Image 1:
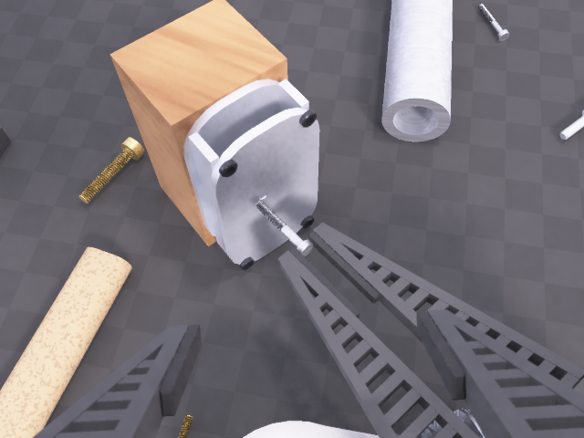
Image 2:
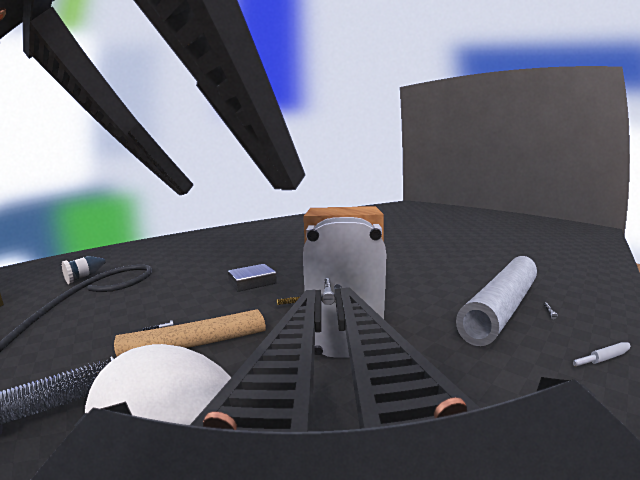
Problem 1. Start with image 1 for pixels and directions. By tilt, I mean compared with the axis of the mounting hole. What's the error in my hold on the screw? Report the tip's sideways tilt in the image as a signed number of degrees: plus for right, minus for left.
-4°
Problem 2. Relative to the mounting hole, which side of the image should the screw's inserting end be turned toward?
Right
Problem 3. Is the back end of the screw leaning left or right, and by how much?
Right, 4°
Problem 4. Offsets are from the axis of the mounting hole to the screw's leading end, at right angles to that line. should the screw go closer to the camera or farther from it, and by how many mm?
farther from the camera, 7 mm
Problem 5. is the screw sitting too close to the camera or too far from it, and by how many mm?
too close to the camera, 7 mm
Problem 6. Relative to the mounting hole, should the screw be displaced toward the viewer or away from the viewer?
Away from the viewer
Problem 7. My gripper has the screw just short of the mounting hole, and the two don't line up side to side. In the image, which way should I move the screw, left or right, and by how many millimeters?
Right, 3 mm
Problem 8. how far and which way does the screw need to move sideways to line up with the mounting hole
3 mm right
